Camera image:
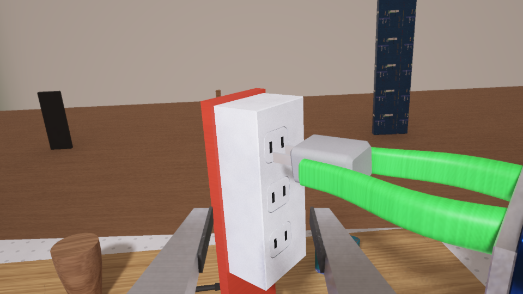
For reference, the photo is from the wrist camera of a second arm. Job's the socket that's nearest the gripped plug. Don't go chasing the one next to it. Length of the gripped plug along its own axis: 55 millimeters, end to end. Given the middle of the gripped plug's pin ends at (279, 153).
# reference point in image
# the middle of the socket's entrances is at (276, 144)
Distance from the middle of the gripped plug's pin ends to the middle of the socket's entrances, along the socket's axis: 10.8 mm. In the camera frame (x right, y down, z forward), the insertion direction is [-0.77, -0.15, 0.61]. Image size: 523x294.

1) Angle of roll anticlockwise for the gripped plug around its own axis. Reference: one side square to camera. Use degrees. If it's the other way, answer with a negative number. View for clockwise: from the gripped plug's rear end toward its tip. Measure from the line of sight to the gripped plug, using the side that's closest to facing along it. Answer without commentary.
+27

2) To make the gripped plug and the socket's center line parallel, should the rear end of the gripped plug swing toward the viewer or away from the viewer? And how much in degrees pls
away, 1°

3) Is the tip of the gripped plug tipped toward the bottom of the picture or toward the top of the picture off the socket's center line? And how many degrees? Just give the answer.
down, 1°

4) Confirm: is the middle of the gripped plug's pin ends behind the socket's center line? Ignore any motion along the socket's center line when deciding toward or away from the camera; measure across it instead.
no

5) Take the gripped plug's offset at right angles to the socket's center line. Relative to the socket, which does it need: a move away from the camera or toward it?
away
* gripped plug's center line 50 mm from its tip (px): (354, 166)
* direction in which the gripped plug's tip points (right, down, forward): [-0.77, -0.13, 0.62]
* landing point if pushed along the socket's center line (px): (265, 150)
